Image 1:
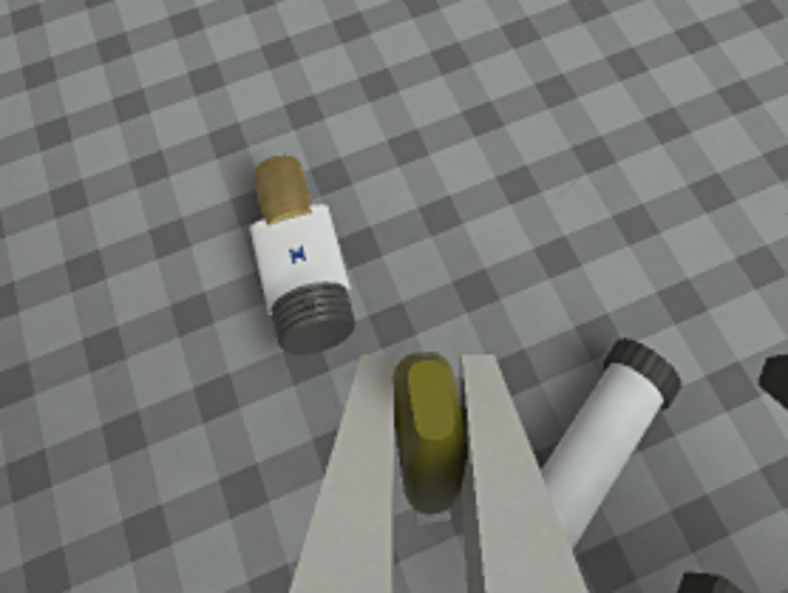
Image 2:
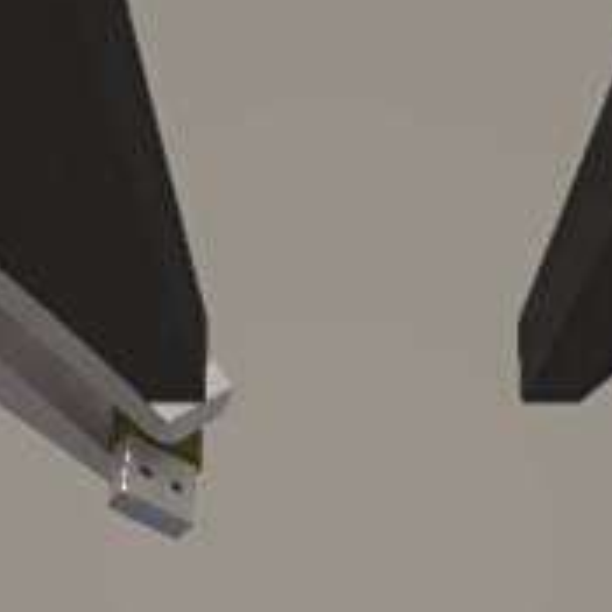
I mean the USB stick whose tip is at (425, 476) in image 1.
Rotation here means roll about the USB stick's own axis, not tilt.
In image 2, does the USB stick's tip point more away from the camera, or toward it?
toward
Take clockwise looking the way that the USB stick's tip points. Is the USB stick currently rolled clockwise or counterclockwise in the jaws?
counterclockwise
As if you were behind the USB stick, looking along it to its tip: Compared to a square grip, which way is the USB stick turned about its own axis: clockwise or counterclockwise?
counterclockwise
